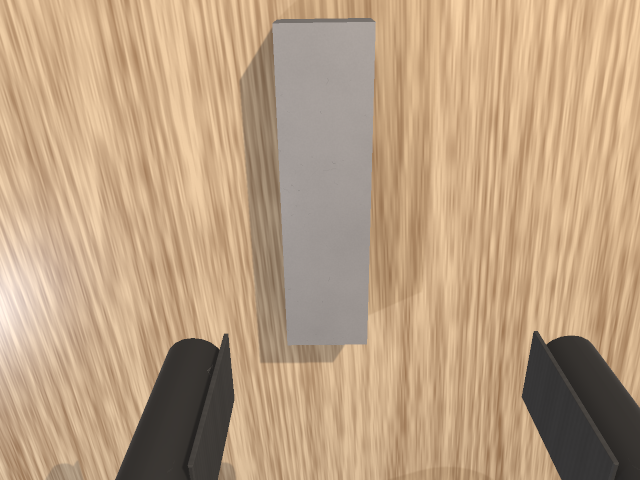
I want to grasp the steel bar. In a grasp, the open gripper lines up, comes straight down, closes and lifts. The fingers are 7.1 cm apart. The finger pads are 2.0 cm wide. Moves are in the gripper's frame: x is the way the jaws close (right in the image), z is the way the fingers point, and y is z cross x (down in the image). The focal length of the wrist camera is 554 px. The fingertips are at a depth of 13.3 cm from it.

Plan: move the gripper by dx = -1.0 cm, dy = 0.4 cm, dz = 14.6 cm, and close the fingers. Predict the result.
It's held firmly, and lifts cleanly.

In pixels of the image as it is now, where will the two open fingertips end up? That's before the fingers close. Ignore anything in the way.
(255, 182) and (402, 181)

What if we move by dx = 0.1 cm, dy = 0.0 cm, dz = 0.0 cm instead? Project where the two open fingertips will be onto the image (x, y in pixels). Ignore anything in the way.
(235, 366) and (530, 364)

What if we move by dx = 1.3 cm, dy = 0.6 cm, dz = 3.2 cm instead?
(293, 314) and (533, 312)

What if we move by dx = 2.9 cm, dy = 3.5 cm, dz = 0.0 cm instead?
(349, 471) and (615, 470)

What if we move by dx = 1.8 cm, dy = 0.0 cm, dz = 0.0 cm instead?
(307, 366) and (603, 364)

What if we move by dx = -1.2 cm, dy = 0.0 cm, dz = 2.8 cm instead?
(204, 305) and (452, 303)

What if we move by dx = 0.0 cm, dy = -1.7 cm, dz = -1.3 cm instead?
(216, 340) and (560, 337)

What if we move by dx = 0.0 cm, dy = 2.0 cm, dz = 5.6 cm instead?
(259, 313) and (464, 311)

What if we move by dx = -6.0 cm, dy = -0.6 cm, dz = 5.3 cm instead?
(69, 249) and (288, 247)
